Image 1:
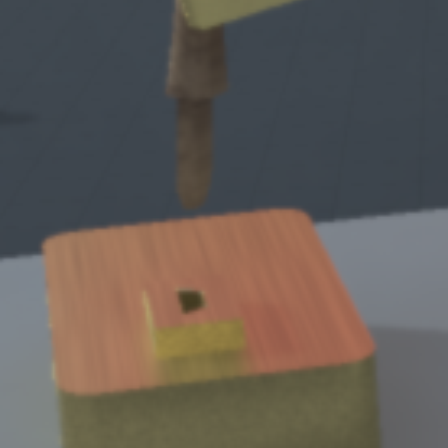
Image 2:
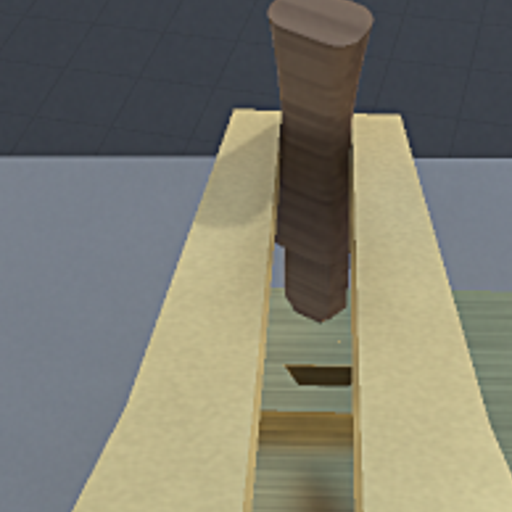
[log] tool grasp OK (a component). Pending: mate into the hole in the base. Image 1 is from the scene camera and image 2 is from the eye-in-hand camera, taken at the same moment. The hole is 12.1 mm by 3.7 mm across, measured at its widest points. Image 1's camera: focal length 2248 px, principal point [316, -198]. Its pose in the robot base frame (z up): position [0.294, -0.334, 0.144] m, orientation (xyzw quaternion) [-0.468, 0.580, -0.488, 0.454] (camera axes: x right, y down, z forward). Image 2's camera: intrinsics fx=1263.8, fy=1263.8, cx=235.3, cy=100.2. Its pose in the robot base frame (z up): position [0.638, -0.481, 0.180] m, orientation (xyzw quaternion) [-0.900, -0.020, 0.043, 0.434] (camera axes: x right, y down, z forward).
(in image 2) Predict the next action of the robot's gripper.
Swing the component's top 2° left and 6° farther from the camera, pivoting on its lower end. Roll it 27° counterclockwise, as seen from its top. Shift the component 1.8 mm right and 1.5 mm farther from the camera. Then guide it straight in.
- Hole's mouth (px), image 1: [191, 300]
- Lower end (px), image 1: [195, 205]
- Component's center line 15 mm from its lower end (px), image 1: [197, 108]
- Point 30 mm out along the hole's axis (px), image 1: [177, 110]
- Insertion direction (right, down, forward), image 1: [0.07, 0.99, 0.11]
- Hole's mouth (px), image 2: [324, 375]
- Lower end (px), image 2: [309, 313]
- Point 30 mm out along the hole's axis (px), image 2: [320, 232]
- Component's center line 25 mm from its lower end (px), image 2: [314, 196]
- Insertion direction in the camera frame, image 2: [0.06, 0.78, 0.62]
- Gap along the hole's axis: 15.3 mm
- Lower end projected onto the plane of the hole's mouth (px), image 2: [312, 383]
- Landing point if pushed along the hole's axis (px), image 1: [203, 302]

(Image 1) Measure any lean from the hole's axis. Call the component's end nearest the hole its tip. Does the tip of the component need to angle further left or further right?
Further right

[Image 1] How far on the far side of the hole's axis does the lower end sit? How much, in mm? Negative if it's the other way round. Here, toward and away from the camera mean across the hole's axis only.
-1.6

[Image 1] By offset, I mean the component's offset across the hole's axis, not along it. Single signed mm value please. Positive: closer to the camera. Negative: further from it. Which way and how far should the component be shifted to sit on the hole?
-1.6
